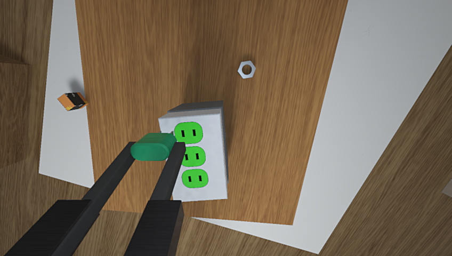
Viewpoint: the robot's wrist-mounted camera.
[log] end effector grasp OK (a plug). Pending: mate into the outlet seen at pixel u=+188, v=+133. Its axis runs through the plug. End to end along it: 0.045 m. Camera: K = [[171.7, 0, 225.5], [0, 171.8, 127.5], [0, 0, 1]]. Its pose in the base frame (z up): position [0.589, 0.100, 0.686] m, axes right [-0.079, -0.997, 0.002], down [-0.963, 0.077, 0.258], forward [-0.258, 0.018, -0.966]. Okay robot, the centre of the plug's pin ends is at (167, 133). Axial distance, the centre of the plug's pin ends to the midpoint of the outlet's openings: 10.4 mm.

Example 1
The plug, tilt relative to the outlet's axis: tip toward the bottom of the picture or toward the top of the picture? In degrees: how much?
3.9 deg up
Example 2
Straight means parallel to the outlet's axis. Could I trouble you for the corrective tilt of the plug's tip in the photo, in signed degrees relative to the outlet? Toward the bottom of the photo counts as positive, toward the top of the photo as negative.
+3.9°
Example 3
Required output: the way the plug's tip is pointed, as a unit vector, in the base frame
[0.07, -0.01, -1.00]
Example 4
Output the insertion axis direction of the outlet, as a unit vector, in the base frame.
[0.00, 0.00, -1.00]
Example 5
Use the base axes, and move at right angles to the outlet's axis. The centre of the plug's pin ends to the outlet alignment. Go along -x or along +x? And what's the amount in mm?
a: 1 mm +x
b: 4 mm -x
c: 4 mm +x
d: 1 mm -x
b
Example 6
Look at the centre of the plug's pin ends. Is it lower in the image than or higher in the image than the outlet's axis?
Higher
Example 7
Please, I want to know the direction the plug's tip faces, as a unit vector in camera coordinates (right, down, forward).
[0.00, -0.32, 0.95]
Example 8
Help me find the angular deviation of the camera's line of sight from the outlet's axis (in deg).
20.5
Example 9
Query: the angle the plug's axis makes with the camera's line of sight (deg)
27.8
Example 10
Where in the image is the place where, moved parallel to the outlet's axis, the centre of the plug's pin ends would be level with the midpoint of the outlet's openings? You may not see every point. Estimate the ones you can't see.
(170, 130)
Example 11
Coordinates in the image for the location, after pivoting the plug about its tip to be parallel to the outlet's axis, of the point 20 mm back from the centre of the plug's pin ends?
(160, 139)
